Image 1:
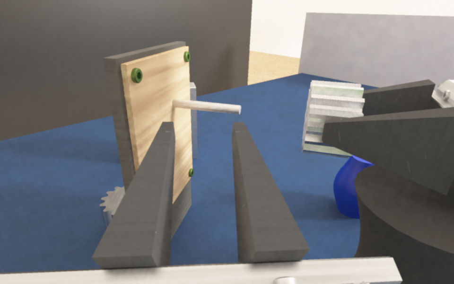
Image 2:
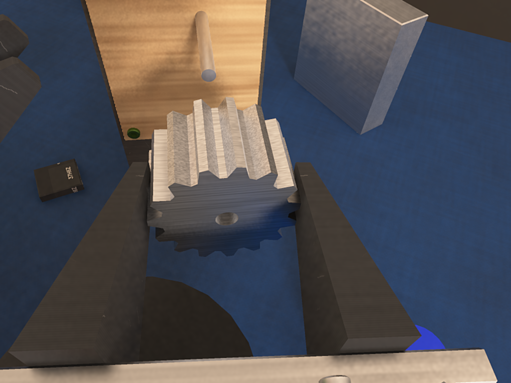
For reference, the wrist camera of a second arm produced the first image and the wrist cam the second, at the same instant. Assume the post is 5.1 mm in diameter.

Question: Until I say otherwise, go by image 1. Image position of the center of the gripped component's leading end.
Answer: (306, 116)
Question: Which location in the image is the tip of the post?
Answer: (239, 110)
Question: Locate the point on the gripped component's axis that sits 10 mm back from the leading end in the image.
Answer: (326, 118)
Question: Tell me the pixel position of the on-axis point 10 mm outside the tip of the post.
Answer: (257, 111)
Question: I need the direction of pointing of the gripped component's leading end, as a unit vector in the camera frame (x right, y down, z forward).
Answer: [-0.97, -0.13, 0.21]
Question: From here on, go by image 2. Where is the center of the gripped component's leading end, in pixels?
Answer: (218, 151)
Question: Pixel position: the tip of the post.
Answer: (208, 75)
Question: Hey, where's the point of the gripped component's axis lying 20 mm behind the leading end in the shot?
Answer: (225, 208)
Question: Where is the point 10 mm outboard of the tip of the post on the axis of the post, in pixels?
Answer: (211, 93)
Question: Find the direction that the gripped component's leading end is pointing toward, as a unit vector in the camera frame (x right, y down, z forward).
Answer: [-0.15, -0.78, 0.61]
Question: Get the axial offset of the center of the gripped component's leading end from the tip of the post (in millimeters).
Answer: 36.3 mm
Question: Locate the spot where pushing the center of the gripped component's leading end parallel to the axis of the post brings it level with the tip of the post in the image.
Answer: (208, 75)
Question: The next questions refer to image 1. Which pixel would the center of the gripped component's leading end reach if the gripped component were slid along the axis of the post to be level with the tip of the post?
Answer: (239, 109)
